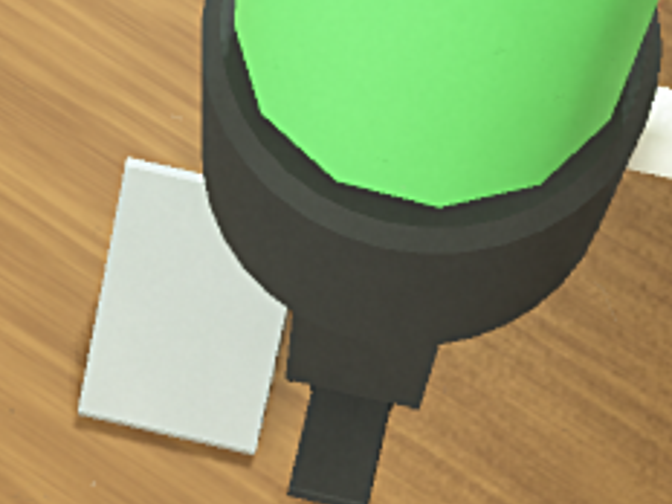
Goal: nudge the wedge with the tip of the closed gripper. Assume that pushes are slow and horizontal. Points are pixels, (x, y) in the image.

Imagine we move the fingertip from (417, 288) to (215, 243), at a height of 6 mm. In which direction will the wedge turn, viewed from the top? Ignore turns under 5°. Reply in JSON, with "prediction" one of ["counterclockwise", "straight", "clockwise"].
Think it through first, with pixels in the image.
In the image, it goes mostly left.
The center of mass is at (199, 288). Projected to the push's height, it's at (199, 295).
The push's line passes above the center of mass.
Pushing left, above the center of mass, turns it counterclockwise.
Answer: {"prediction": "counterclockwise"}
